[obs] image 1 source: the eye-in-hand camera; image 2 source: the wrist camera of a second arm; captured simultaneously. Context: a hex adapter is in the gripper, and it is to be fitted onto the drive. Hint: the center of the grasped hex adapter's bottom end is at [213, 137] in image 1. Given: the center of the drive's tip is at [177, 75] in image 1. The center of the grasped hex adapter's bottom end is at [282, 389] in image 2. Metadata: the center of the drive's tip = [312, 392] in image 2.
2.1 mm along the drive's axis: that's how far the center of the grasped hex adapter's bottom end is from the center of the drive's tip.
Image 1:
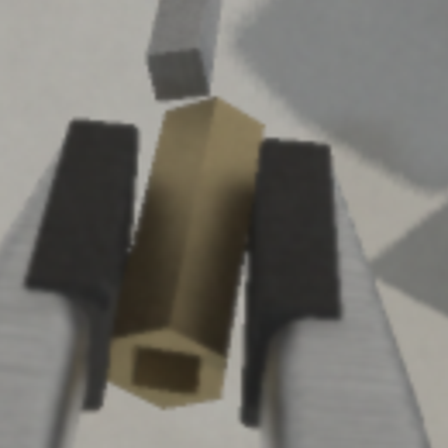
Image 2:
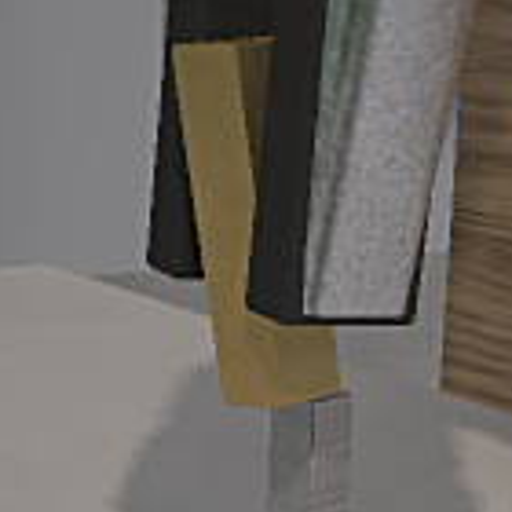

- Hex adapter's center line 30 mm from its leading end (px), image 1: [171, 339]
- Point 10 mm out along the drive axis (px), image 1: [169, 123]
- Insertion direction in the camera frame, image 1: [0.10, -0.48, 0.87]
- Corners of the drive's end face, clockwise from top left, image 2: [269, 391], [311, 382], [355, 393], [314, 403]
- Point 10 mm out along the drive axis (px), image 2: [316, 299]
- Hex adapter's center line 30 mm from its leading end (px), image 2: [242, 84]
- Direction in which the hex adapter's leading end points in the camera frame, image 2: [0.07, 0.95, 0.30]
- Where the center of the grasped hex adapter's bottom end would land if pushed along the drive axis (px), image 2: [282, 409]
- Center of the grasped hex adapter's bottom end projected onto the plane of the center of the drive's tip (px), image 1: [214, 127]
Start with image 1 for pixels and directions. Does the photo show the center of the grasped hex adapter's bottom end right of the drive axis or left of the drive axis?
Right
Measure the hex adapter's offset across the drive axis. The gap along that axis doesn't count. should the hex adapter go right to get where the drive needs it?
no
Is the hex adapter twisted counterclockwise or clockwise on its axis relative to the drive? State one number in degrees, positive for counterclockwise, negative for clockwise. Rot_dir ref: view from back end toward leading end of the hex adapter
-15.6
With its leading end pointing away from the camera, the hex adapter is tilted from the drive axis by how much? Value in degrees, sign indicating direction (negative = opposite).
-9.1
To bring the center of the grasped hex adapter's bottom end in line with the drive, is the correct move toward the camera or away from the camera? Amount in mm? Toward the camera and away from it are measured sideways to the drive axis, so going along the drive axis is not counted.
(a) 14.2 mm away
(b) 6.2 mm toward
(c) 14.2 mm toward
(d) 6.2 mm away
b
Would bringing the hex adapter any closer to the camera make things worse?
No
